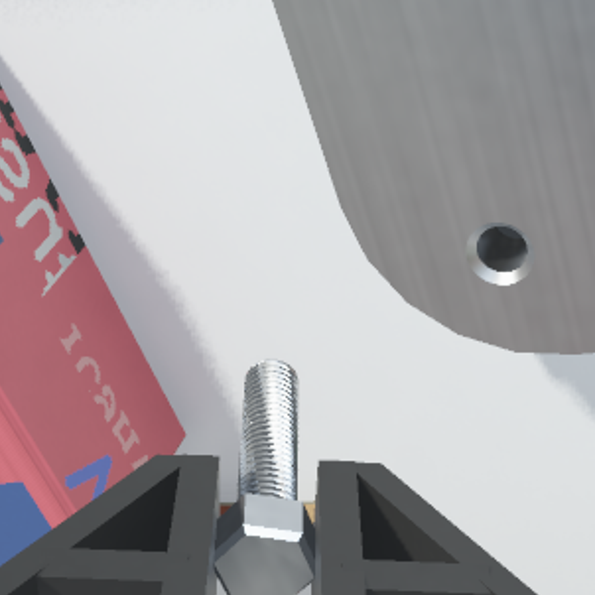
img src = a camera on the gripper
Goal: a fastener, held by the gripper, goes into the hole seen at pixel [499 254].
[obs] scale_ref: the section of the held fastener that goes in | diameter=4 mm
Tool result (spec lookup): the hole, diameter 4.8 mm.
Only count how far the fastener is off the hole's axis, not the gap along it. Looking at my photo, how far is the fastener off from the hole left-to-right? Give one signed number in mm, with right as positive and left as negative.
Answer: -11.7 mm

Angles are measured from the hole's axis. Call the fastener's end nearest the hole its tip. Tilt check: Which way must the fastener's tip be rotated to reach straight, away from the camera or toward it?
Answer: The tip must be rotated 9° toward the camera.

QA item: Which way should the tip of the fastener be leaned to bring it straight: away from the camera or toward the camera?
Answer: The tip should be leaned 9° toward the camera.

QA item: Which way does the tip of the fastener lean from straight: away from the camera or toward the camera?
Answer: The tip leans 9° away from the camera.

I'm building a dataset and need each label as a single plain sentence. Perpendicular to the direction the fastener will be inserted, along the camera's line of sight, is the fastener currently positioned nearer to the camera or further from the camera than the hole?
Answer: It is positioned nearer to the camera.

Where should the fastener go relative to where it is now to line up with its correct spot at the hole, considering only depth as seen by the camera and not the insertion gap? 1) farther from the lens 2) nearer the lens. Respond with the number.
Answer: 1

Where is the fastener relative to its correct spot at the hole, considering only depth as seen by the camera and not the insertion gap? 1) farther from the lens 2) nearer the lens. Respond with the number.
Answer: 2

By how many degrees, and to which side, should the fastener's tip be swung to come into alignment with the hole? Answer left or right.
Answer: 17 degrees, right
